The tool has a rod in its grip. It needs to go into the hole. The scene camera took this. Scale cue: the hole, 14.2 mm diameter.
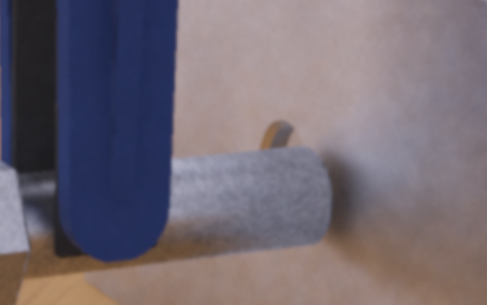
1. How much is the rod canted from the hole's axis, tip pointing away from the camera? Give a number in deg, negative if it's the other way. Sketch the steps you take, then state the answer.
Tip at (311, 194)
30 mm back along its center line: (107, 217)
If it were straight, that would be at (107, 216)
The difference has a component of 0.3 px farther from the camera
At about 2.96 px/mm, that's 0.3 / 2.96 = 0.1 mm
Its rear end leans asin(0.1 / 30) = 0° that way
So: 0
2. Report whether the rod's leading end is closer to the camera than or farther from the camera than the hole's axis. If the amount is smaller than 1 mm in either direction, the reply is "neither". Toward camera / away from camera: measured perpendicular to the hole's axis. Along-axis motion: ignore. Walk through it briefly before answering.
Tip at (311, 194), hole at (284, 177)
Gap along the axis ≈ 1.6 mm
Pushed straight in, it lands at (321, 193)
Its miss has a component of 35.8 px closer to the camera
Scale that way ≈ 3.29 px/mm
Offset = 35.8 / 3.29 = 10.9 mm
So: Closer
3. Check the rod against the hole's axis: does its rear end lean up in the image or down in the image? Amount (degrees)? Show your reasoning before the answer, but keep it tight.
Tip at (311, 194)
30 mm back along its center line: (107, 217)
If it were straight, that would be at (107, 216)
The difference has a component of 0.9 px down in the image
At about 7.73 px/mm, that's 0.9 / 7.73 = 0.1 mm
Its rear end leans asin(0.1 / 30) = 0° that way
So: 0°
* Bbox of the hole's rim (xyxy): [261, 127, 307, 227]
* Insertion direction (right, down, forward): [0.88, -0.06, 0.47]
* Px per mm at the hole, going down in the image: 7.2
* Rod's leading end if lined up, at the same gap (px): (274, 178)
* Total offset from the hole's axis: 11.2 mm
